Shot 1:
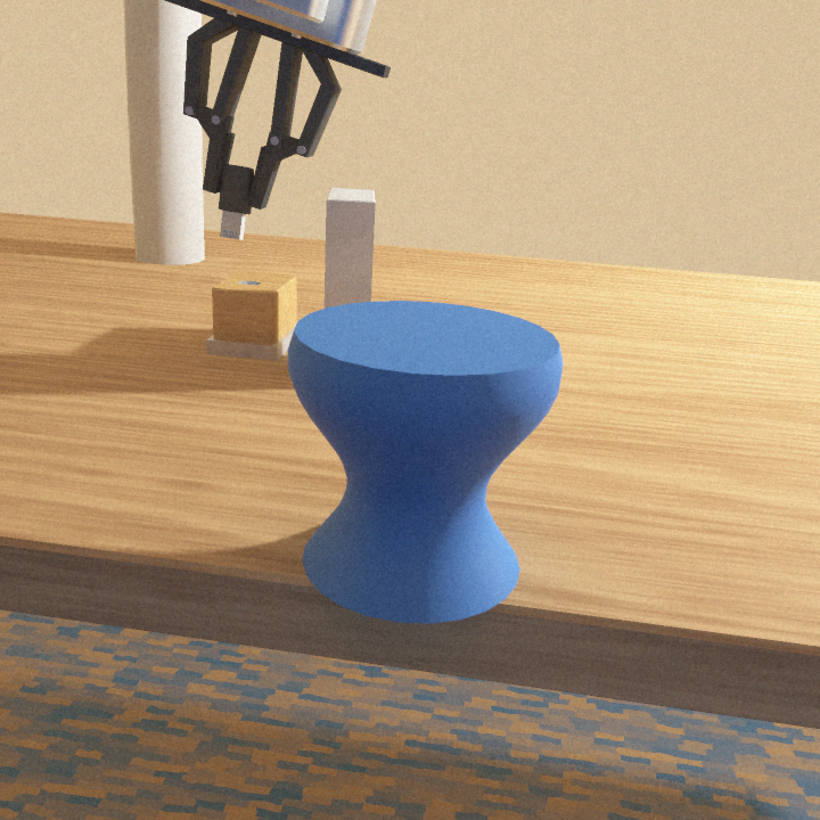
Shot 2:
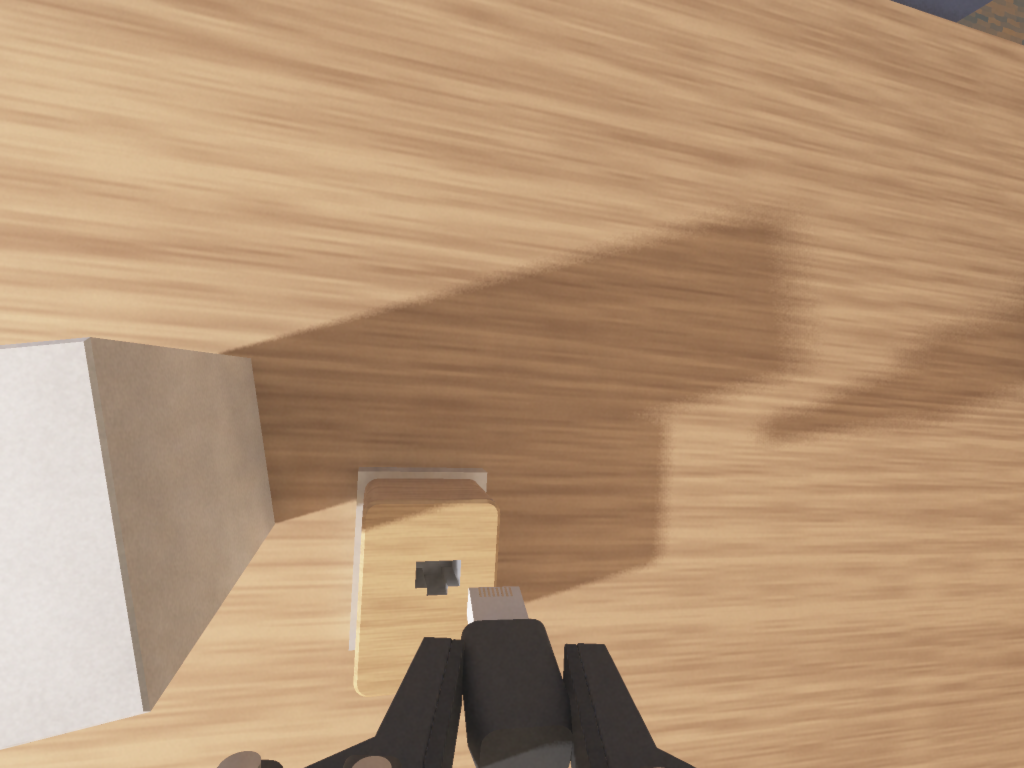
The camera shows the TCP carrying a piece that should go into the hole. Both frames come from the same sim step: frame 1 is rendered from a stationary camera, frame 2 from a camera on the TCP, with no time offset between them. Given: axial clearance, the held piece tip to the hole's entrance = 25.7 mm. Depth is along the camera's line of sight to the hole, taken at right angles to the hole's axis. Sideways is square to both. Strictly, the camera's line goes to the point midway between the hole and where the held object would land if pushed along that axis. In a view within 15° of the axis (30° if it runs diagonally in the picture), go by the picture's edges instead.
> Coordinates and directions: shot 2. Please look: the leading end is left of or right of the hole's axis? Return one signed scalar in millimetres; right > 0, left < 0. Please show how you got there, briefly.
Leading end at [492, 599], hole at [438, 573]
Gap along the axis ≈ 25.7 mm
Pushed straight in, it lands at [472, 560]
Its miss has a component of 36.9 px right
Scale that way ≈ 3.74 px/mm
Offset = 36.9 / 3.74 = 9.9 mm
Answer: 9.9

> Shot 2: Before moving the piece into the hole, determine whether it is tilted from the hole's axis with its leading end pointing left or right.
right

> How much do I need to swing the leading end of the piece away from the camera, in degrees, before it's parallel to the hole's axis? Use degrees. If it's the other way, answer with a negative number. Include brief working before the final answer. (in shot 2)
If it were straight, the piece would be seen about 27° from end-on
It's seen about 35° from end-on
Its back end leans 35 - 27 = 8° away from the camera, so its leading end points toward the camera
Answer: 8

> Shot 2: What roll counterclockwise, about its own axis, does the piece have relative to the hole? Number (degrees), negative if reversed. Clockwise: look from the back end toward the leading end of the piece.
1
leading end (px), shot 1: [231, 238]
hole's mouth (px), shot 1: [249, 283]
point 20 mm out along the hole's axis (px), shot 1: [249, 248]
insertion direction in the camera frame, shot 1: [-0.06, 0.93, 0.36]
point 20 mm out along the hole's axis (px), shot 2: [448, 605]
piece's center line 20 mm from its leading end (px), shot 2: [506, 661]
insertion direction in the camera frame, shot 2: [-0.26, -0.02, 0.97]
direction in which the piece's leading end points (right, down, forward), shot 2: [-0.16, -0.20, 0.97]
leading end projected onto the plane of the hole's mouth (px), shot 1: [232, 282]

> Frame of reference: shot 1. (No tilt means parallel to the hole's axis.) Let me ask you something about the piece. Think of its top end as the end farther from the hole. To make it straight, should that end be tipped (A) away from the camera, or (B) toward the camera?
B

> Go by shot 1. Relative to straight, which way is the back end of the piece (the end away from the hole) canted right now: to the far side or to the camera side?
Far side

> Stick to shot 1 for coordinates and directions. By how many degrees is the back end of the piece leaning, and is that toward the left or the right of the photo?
8°, toward the right.

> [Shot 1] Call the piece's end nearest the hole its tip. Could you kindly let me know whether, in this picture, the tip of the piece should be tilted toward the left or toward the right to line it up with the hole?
The tip should be tilted toward the right.
